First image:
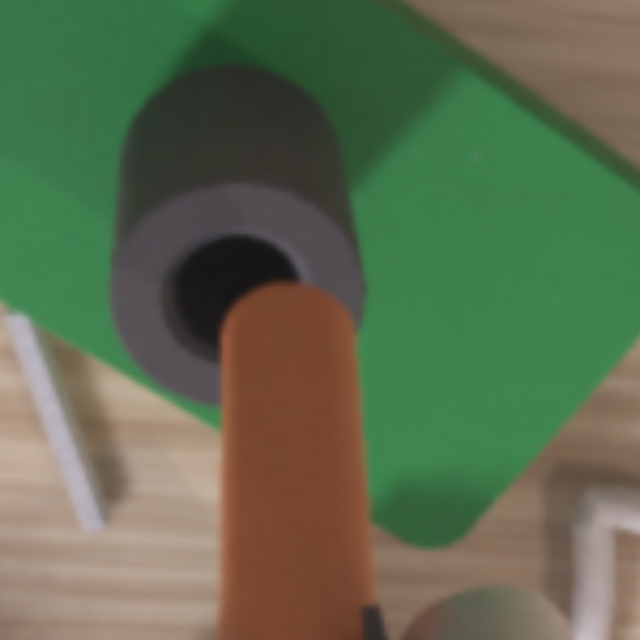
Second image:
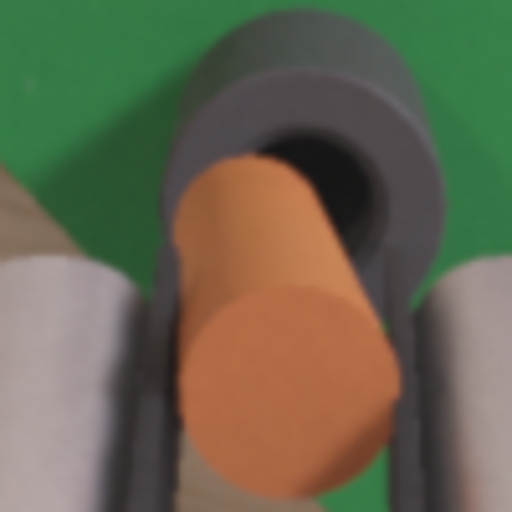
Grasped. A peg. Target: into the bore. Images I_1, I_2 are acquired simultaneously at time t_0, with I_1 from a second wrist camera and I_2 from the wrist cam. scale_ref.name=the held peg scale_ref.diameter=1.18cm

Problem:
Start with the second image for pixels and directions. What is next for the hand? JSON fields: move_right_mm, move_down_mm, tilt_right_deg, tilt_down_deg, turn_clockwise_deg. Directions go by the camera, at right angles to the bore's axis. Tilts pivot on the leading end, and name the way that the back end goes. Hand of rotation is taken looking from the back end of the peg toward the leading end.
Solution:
{"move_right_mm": 4.3, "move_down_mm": 0.5, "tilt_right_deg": -3, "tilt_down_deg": 6, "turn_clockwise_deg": 0}
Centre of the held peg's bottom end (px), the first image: (289, 338)
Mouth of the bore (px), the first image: (237, 298)
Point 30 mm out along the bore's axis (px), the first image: (246, 463)
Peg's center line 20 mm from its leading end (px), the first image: (293, 476)
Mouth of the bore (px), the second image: (303, 209)
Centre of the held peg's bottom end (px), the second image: (248, 230)
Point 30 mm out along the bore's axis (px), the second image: (304, 309)
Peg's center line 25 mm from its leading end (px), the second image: (261, 281)
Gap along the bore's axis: 9.2 mm
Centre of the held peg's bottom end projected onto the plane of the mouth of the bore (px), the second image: (250, 203)
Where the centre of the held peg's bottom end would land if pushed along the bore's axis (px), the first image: (284, 293)
